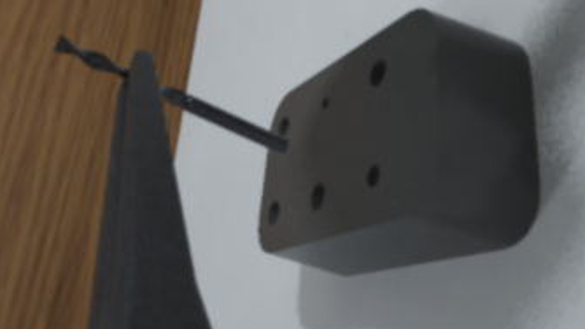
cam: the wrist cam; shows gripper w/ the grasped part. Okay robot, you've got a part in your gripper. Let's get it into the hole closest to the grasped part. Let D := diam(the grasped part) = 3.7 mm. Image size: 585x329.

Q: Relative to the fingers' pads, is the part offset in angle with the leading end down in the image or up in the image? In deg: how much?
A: Down, 7°

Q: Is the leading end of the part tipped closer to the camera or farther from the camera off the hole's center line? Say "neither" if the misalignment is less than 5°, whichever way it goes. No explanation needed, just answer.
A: neither

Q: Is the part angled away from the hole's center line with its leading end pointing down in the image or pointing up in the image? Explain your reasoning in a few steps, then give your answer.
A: Leading end at (284, 146)
50 mm back along its center line: (72, 50)
If it were straight, that would be at (61, 74)
The difference has a component of 26.4 px up in the image
At about 5.01 px/mm, that's 26.4 / 5.01 = 5.3 mm
Its rear end leans asin(5.3 / 50) = 6° that way, so its leading end points down in the image
Answer: Down
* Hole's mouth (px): (373, 175)
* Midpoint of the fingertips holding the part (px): (134, 72)
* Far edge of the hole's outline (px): (367, 174)
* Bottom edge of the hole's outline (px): (370, 186)
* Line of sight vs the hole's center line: 61°
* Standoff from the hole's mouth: 21.6 mm
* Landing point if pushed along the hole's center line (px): (375, 176)
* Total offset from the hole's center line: 0.8 mm
